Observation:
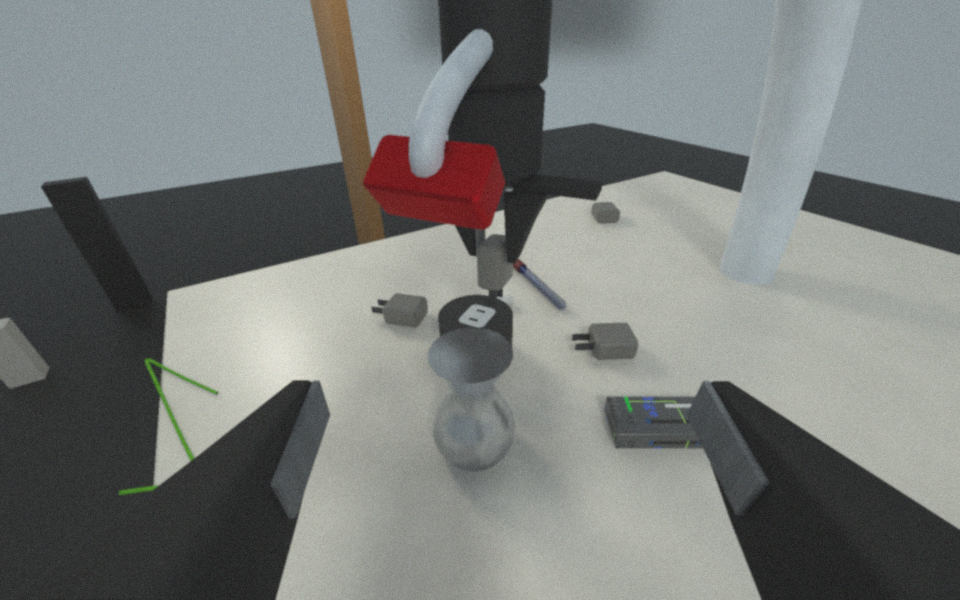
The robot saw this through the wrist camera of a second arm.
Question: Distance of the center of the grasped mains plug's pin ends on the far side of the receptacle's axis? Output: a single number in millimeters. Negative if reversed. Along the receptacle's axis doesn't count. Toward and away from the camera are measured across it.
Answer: 2.1
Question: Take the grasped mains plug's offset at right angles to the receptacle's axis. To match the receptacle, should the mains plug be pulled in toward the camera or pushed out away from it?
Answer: Pulled in
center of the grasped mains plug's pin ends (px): (495, 300)
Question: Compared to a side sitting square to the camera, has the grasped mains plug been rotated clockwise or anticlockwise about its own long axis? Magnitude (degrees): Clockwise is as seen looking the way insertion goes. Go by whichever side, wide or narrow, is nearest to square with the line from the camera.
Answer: 21.7° clockwise
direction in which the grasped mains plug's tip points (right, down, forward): [0.03, 0.87, 0.49]
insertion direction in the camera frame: [0.02, 0.83, 0.55]
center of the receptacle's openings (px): (477, 315)
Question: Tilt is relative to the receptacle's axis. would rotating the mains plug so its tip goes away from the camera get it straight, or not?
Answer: yes
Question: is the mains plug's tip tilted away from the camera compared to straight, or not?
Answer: no
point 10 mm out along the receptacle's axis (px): (476, 304)
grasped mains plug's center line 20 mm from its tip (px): (495, 276)
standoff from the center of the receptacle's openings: 12.2 mm
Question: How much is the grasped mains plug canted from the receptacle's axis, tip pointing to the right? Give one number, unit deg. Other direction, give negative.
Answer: 0.5
